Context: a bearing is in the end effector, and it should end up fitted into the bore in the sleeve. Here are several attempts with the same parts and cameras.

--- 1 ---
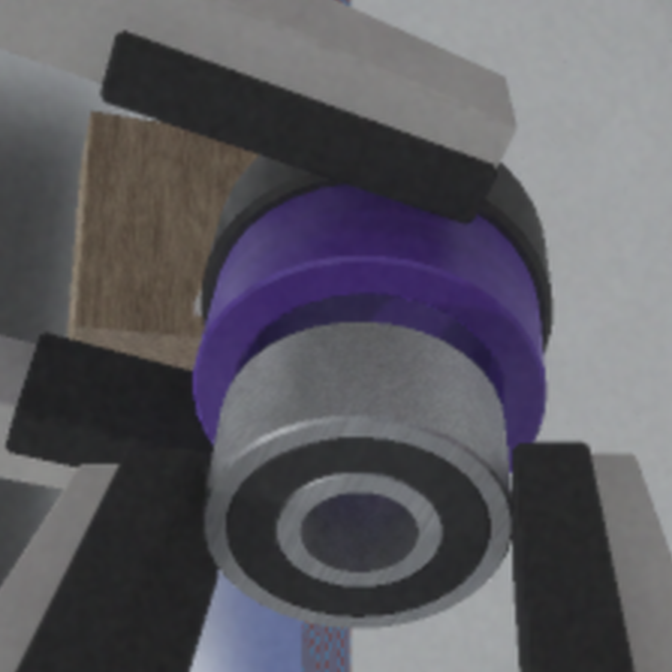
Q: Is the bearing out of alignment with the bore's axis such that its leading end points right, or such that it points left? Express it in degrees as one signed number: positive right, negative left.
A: -2

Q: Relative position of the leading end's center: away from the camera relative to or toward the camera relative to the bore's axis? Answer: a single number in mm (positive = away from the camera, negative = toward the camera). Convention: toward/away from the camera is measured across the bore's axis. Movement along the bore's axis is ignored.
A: -3.0

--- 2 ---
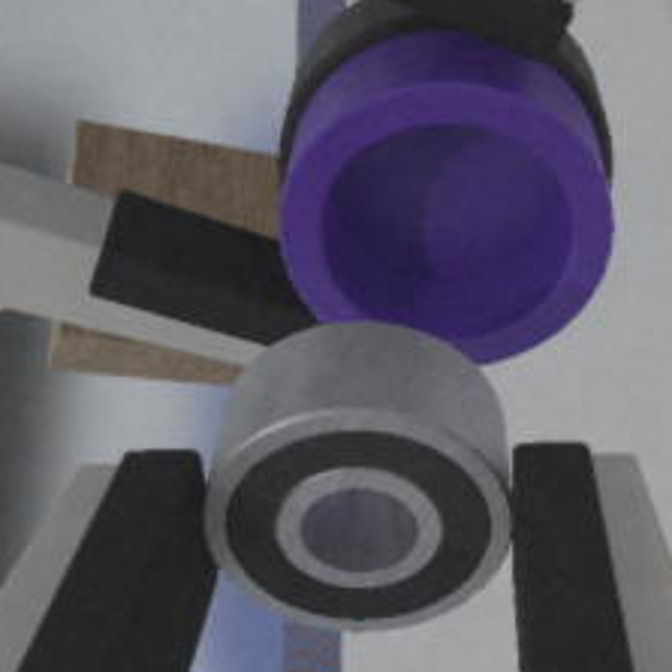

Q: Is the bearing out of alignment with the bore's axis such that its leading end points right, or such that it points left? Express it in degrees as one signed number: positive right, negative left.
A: -1

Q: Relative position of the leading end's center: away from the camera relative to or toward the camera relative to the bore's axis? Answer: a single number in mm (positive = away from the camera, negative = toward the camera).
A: 7.3

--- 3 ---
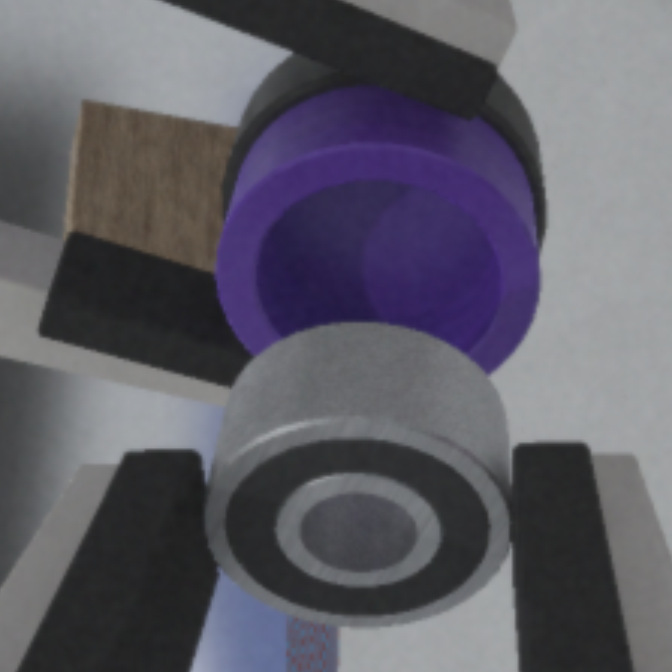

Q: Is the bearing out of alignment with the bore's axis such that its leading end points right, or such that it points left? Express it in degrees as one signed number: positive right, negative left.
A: 0

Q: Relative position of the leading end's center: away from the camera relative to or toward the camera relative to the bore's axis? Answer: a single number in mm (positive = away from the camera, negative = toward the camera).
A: 0.0

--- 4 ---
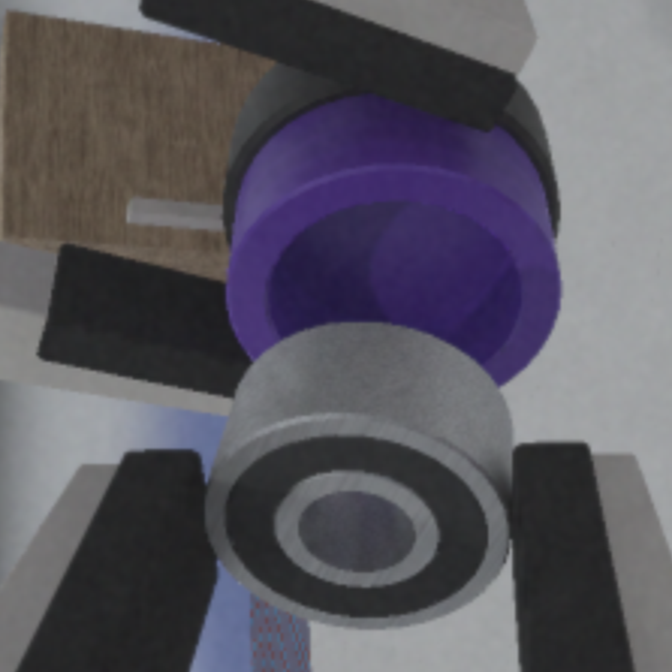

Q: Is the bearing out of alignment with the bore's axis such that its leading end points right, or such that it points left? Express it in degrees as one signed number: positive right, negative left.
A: 7

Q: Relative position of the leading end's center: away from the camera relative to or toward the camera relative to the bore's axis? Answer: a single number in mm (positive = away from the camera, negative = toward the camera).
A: -0.5

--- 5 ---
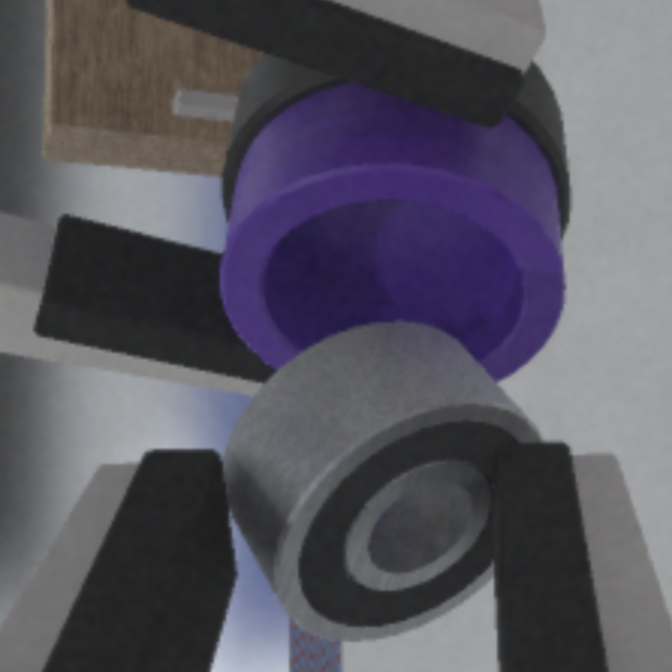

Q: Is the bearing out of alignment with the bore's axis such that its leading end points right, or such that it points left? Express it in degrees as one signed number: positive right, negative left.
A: -28

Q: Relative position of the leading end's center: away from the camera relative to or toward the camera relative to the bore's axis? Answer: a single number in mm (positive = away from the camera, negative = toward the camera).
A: 0.4

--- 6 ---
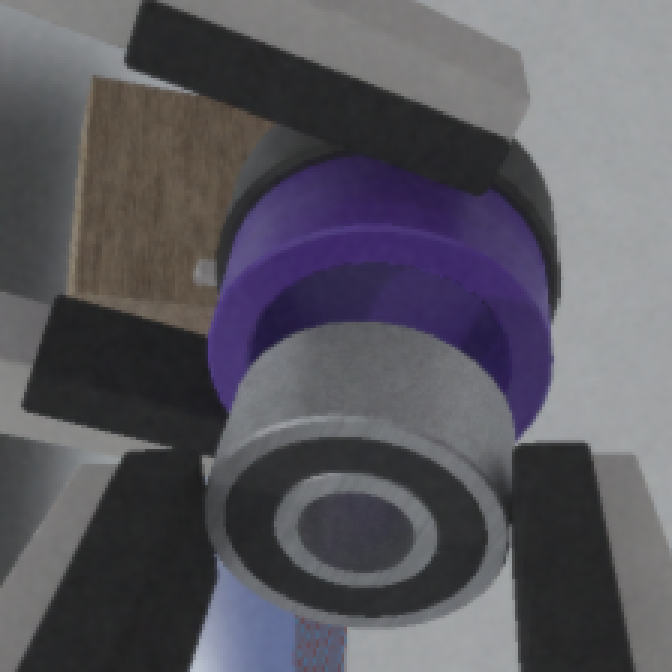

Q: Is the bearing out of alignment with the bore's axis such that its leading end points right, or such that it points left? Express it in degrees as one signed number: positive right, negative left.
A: 4

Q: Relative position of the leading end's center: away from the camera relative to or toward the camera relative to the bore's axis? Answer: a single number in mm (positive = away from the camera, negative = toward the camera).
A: -2.2
